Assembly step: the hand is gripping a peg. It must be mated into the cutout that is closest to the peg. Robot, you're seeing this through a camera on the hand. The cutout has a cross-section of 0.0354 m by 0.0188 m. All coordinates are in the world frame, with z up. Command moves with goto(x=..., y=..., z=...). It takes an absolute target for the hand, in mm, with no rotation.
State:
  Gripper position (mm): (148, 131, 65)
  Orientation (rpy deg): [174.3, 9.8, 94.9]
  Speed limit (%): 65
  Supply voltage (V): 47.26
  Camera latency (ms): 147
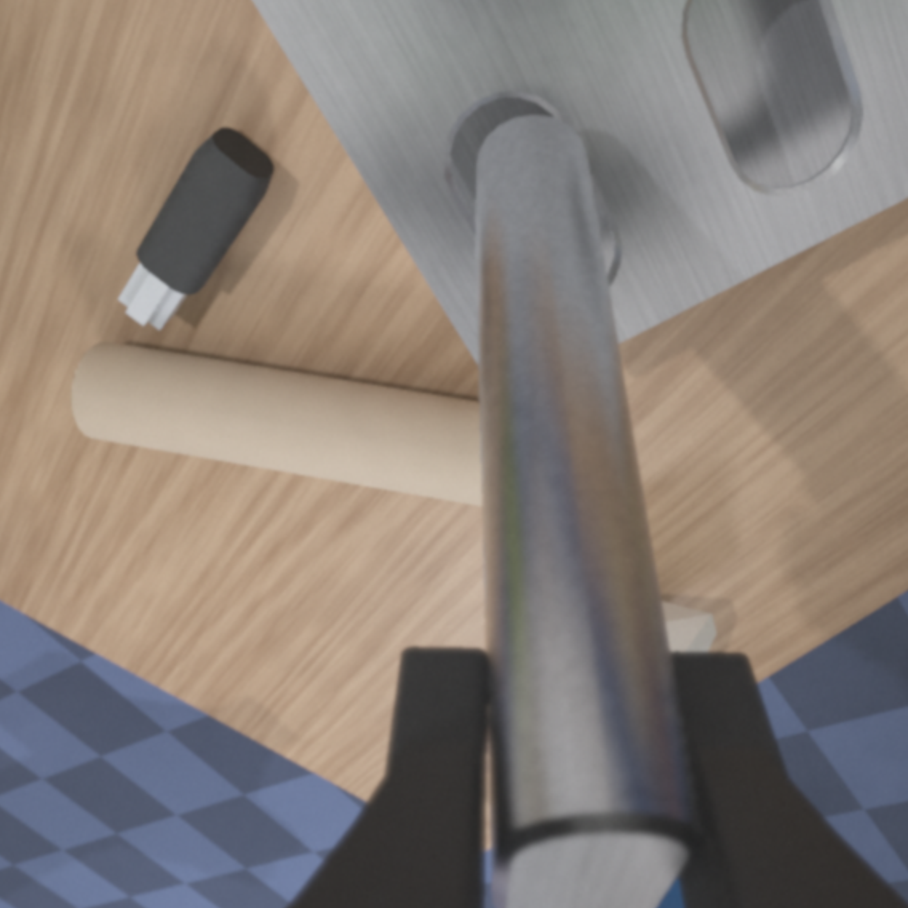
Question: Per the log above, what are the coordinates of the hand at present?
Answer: (148, 131, 65)
